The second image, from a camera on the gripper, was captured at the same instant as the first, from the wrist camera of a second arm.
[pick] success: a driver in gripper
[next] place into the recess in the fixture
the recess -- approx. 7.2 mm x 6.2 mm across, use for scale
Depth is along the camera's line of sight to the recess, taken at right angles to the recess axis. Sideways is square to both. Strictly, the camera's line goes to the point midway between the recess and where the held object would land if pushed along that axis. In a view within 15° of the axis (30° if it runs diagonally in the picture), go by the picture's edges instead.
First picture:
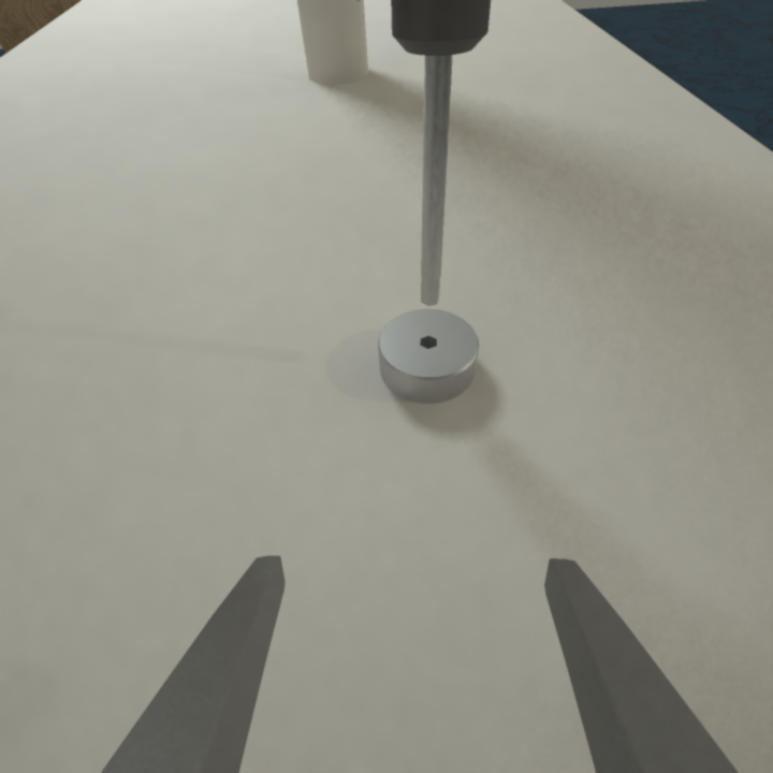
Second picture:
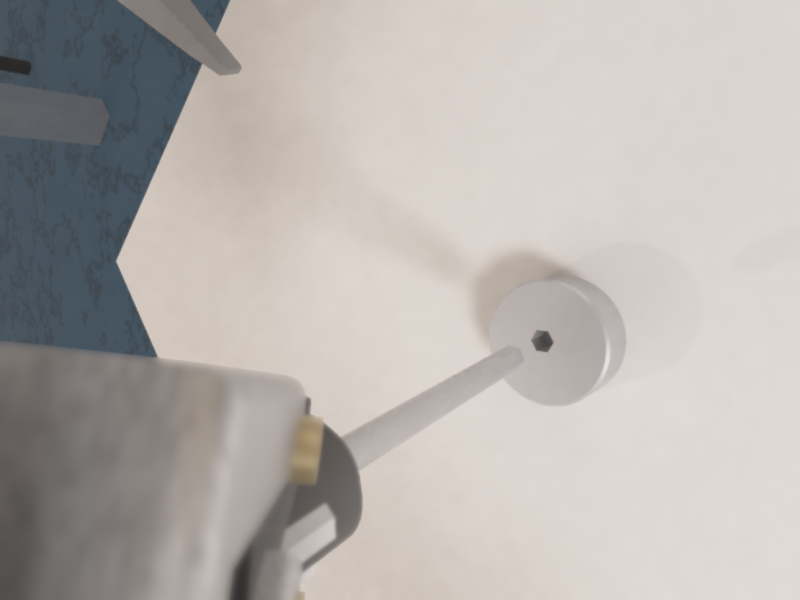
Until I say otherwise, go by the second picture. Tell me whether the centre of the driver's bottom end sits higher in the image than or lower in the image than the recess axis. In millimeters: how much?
1 mm lower
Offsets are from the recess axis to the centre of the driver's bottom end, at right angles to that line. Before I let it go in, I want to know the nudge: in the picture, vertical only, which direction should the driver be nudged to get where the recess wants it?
Up
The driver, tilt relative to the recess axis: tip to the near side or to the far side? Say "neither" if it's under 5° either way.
neither
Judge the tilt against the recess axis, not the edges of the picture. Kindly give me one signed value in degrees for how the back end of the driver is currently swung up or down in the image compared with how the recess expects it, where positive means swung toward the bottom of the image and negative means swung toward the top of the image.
+5°
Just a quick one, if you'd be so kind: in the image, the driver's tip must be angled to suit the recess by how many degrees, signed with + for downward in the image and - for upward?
+5°
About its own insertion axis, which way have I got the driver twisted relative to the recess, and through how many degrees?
Clockwise, through 11 degrees.
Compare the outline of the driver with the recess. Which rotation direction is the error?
Clockwise
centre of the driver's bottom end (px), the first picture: (430, 301)
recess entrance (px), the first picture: (428, 342)
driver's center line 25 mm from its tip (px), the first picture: (432, 232)
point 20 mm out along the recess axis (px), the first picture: (430, 299)
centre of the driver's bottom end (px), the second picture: (513, 356)
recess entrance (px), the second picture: (542, 341)
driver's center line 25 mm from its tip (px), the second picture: (465, 385)
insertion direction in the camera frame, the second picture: [0.64, -0.11, 0.76]
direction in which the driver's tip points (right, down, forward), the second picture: [0.60, -0.18, 0.78]
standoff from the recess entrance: 18 mm
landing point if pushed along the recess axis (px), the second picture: (544, 344)
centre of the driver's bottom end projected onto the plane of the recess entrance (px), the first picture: (428, 340)
